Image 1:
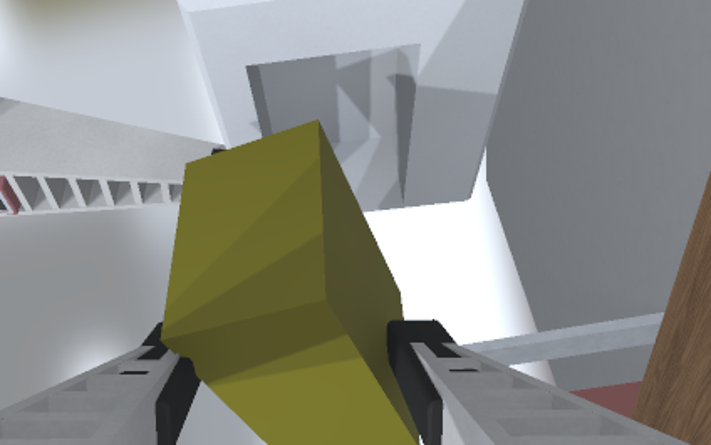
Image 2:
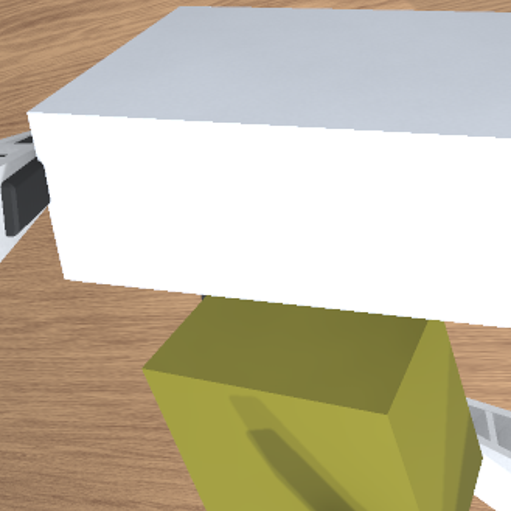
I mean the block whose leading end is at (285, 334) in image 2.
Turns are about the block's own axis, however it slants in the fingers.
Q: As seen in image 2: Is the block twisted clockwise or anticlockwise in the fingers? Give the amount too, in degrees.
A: 22° clockwise
